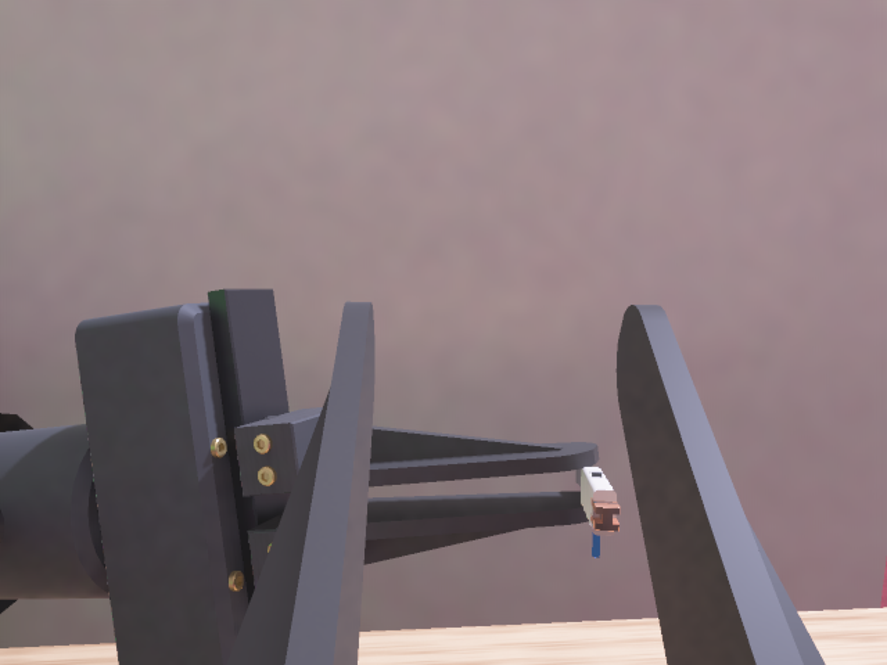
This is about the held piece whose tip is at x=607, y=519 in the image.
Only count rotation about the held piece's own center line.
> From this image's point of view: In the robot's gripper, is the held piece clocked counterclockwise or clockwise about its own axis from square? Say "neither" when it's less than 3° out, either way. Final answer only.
Clockwise
